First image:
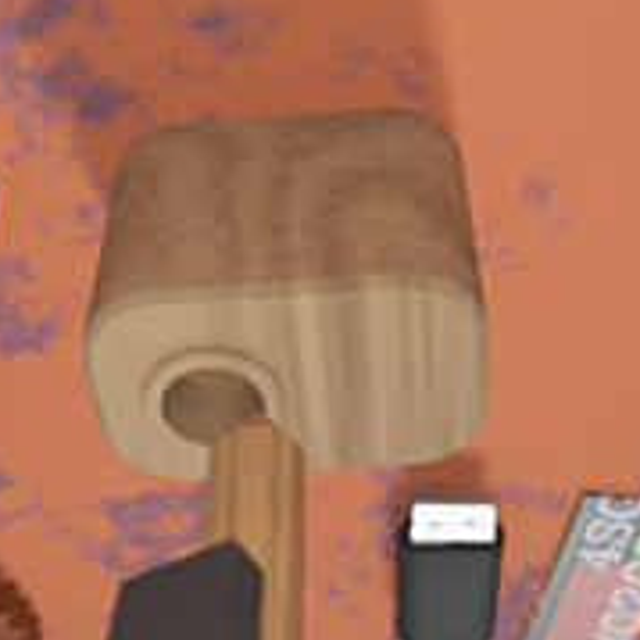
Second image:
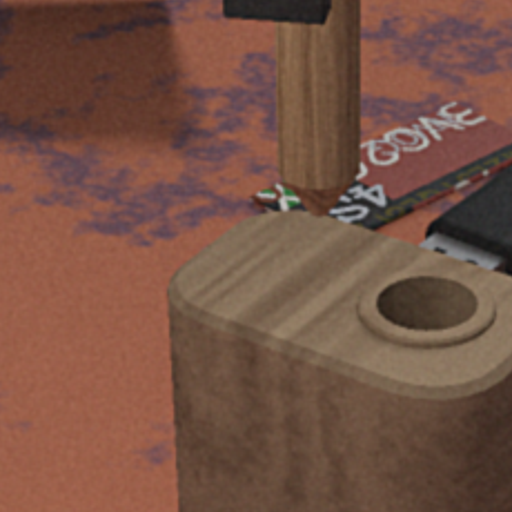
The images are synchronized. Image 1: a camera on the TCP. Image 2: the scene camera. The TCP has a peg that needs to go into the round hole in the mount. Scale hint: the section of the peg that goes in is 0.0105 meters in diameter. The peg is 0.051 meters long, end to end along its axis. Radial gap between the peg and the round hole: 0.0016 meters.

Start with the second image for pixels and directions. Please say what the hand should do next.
Move the peg 14.1 mm right and 7.1 mm to the far side. Then guide it straight in.
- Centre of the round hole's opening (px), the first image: (213,408)
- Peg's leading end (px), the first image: (259,421)
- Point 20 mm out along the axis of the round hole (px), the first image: (204,520)
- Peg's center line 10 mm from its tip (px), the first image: (256,484)
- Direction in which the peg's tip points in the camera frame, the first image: [-0.01, -0.68, 0.73]
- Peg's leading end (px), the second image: (319,211)
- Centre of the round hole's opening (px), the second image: (427,303)
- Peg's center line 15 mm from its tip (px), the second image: (318,107)
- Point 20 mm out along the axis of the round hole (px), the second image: (429,172)
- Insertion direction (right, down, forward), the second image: [0.02, 0.80, 0.60]
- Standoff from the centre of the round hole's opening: 18.3 mm
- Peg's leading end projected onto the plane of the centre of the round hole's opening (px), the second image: (320,332)
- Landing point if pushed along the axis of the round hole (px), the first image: (263,320)
